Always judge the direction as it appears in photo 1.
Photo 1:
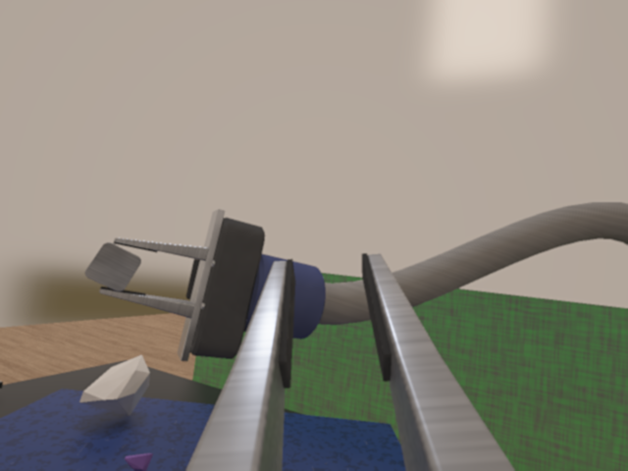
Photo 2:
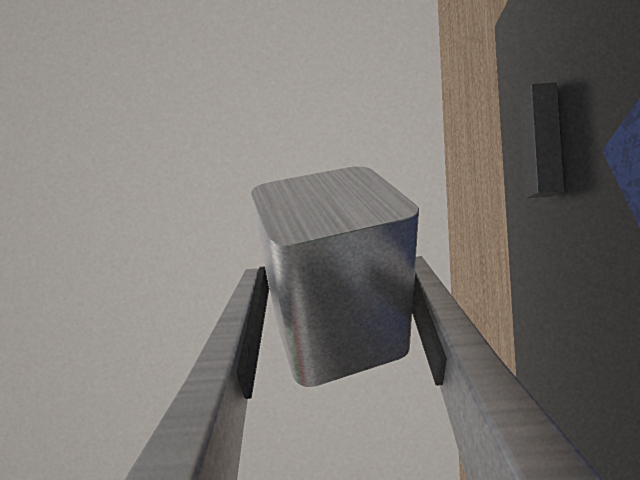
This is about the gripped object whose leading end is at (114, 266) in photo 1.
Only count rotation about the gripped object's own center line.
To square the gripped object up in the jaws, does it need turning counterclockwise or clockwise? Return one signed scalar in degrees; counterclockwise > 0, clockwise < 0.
16
